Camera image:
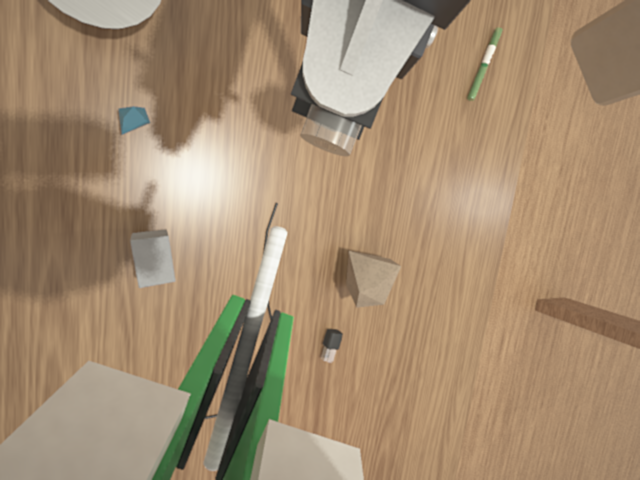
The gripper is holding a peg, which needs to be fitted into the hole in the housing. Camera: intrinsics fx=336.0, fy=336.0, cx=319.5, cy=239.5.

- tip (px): [279, 228]
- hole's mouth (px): [324, 145]
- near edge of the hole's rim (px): [326, 143]
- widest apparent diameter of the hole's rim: 24 px
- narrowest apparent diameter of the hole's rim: 5 px
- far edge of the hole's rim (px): [323, 147]
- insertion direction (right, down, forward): [0.37, -0.93, -0.07]
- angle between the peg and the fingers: 66°
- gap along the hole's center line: 23.5 mm
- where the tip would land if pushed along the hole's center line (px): [312, 141]
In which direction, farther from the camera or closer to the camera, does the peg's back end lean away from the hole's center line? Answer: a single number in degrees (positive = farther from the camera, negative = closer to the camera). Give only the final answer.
-13
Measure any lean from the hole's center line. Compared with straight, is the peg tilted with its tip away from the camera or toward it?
It's tilted with its tip away from the camera.
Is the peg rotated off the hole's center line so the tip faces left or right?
left
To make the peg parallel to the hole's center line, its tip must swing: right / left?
right
